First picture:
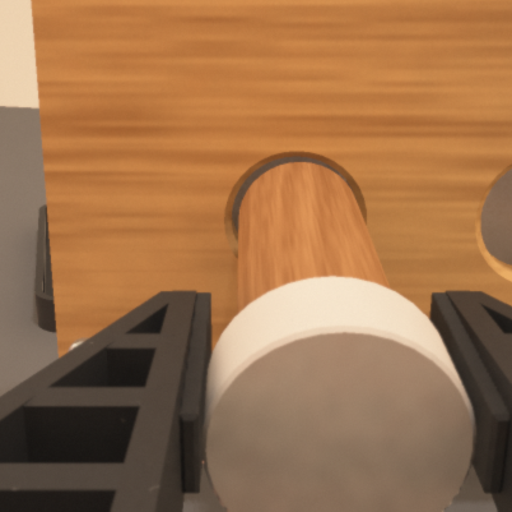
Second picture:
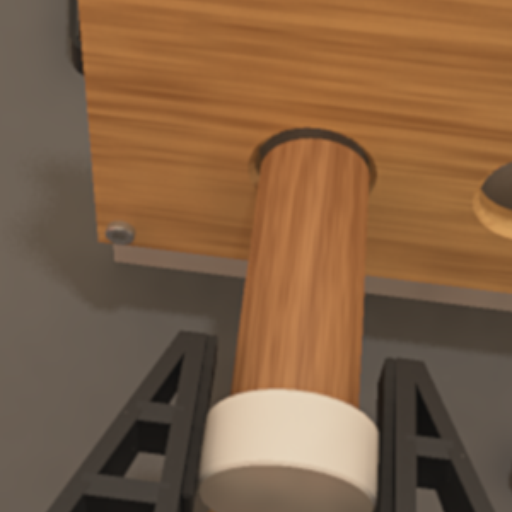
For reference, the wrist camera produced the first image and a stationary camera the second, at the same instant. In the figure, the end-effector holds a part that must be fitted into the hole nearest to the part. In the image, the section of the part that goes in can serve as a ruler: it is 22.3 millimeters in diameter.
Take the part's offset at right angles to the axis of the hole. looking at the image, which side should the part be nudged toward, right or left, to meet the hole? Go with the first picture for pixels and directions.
left
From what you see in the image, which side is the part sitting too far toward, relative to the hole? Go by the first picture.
The right
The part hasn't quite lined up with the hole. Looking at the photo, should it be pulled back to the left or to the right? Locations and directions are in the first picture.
It should be pulled back to the left.
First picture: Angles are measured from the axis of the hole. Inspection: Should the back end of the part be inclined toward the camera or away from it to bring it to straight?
The back end should be inclined 3° toward the camera.
